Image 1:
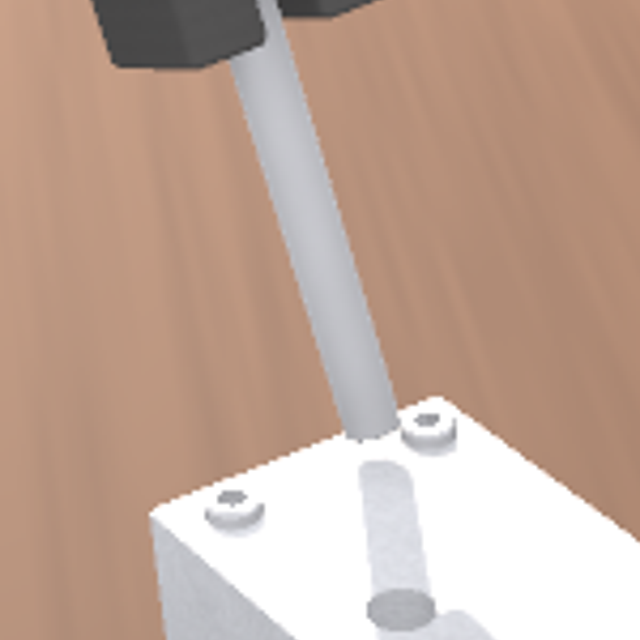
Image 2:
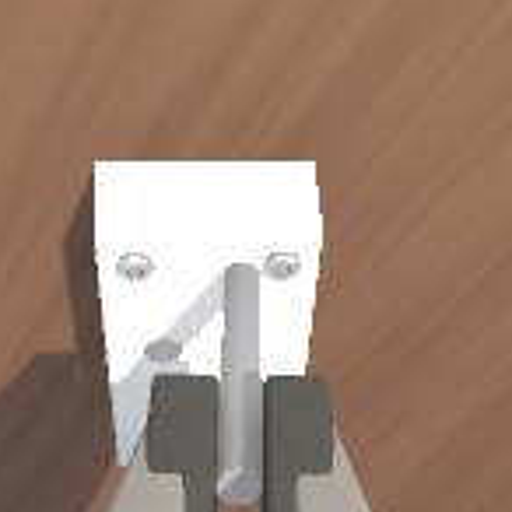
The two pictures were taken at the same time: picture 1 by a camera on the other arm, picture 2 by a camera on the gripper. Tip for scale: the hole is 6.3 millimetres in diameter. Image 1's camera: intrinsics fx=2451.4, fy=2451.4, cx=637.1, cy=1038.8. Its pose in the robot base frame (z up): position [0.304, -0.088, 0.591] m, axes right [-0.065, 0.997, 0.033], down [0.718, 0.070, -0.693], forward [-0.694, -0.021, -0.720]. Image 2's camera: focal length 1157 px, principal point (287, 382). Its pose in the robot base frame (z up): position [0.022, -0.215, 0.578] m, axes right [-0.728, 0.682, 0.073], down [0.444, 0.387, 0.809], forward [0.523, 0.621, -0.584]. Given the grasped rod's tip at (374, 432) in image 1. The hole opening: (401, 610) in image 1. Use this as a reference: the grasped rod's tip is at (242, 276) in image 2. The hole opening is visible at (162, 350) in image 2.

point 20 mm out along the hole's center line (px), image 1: (392, 406)
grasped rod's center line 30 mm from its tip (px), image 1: (273, 101)
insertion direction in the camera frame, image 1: [-0.03, 0.69, 0.72]
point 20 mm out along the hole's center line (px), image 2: (164, 456)
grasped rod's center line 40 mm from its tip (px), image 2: (240, 443)
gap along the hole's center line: 2.6 mm
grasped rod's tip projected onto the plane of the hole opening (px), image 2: (241, 263)
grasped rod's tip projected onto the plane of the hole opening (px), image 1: (375, 456)
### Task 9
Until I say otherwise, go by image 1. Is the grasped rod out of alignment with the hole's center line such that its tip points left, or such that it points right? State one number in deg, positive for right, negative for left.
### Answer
14
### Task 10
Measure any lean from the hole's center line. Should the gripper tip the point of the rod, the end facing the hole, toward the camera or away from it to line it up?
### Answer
Away from it
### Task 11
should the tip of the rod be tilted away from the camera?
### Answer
yes
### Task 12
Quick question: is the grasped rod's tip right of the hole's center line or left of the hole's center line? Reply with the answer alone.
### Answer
left
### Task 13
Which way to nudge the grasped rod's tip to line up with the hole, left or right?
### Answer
right
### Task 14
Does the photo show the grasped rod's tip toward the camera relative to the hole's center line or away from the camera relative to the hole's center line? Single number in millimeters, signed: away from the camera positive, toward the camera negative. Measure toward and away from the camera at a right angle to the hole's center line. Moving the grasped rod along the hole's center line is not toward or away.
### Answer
24.0
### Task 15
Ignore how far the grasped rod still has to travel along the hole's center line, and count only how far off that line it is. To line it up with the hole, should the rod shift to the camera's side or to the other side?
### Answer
the camera's side
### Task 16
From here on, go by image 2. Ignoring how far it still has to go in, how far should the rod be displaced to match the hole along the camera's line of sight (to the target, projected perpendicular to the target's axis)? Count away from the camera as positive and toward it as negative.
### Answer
+20.5 mm
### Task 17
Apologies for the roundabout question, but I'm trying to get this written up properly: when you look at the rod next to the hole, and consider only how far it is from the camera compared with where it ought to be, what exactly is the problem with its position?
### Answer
It's too close to the camera
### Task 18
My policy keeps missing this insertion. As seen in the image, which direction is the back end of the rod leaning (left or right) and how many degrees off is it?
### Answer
Left, 3 degrees
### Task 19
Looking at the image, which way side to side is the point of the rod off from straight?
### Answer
Right
